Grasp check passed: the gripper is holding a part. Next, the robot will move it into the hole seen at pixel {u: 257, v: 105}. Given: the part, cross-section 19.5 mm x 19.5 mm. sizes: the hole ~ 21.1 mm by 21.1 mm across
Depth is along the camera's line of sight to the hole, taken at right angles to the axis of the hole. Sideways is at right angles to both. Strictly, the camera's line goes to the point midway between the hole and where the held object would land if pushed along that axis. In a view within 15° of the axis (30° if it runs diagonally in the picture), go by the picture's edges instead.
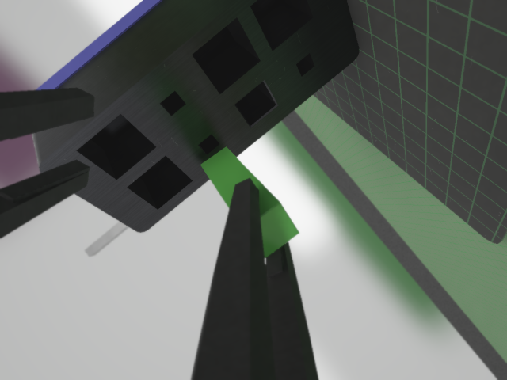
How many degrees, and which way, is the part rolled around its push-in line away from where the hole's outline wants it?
6° clockwise.

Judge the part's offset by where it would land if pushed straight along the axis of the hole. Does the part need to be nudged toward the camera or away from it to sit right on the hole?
Toward it

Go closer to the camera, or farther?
Closer.

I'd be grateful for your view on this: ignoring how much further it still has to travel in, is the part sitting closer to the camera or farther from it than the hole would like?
farther

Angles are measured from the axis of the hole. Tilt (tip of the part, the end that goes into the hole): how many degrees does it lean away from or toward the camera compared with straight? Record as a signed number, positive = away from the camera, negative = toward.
21°

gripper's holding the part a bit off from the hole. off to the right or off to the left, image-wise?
to the left

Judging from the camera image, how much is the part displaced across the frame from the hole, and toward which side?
42.3 mm toward the left
